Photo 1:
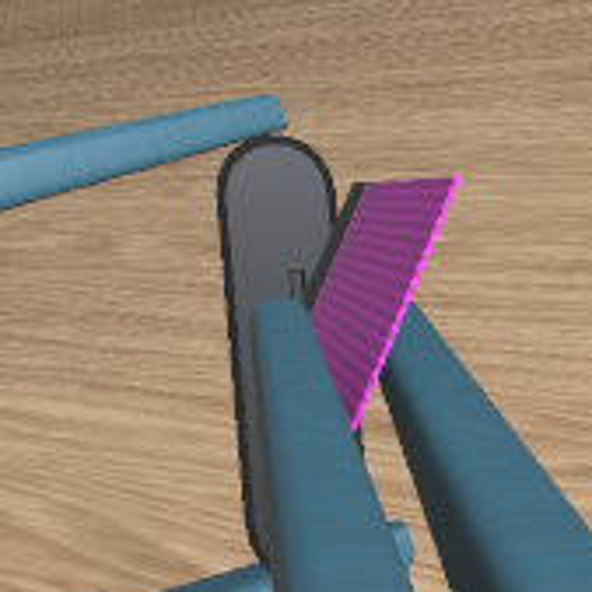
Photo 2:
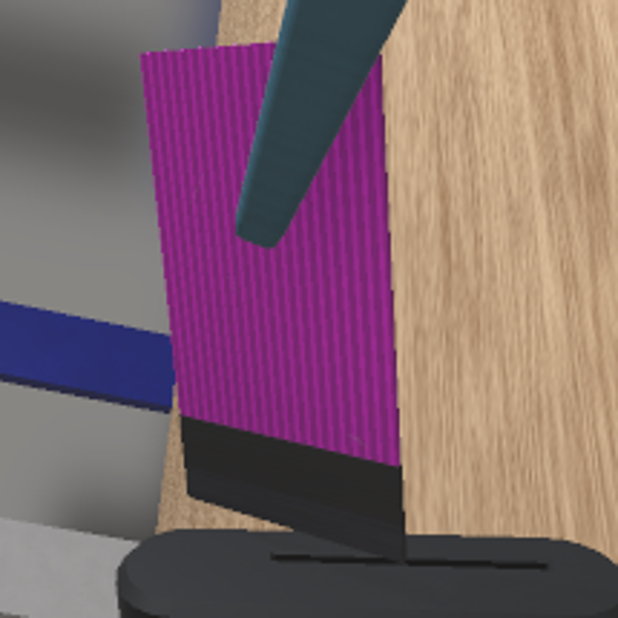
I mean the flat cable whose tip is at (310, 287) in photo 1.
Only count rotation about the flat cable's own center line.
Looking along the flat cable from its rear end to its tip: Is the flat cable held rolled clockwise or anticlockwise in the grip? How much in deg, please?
Clockwise, 28°
